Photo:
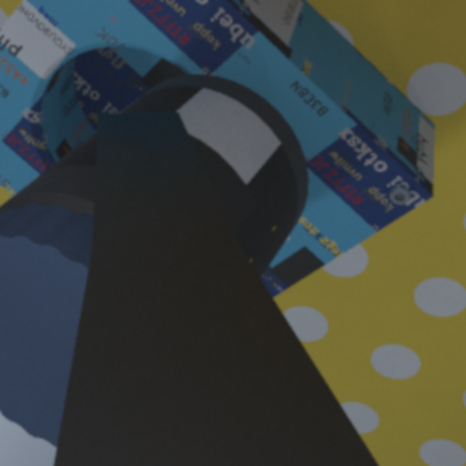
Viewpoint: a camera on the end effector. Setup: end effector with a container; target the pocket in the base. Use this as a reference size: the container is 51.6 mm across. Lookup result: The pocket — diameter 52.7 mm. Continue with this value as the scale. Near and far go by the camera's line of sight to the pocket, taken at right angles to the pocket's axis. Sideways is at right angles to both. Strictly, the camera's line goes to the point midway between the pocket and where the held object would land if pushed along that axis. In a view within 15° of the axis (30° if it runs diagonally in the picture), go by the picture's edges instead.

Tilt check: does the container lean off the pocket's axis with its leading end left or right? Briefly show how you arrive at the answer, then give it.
Leading end at (213, 165)
50 mm back along its center line: (121, 264)
If it were straight, that would be at (161, 288)
The difference has a component of 46.7 px left
At about 4.7 px/mm, that's 46.7 / 4.7 = 9.9 mm
Its tail end leans asin(9.9 / 50) = 11° that way, so its leading end points right
Answer: Right
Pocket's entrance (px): (126, 138)
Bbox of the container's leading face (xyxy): [133, 79, 302, 245]
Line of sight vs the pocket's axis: 36°
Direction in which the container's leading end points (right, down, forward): [0.49, -0.43, 0.76]
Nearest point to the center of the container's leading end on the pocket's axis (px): (120, 147)
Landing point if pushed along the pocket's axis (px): (217, 156)
